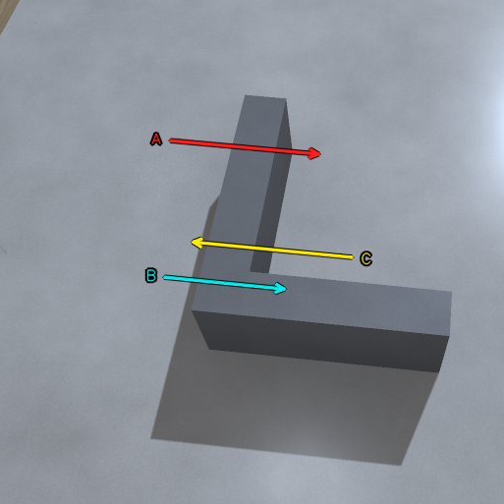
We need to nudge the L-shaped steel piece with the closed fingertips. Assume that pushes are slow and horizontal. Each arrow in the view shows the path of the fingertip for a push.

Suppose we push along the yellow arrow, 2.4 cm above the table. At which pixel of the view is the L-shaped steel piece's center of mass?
(288, 261)

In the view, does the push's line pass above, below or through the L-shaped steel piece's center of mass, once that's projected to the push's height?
Through it

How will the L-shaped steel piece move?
It slides along with almost no turn.
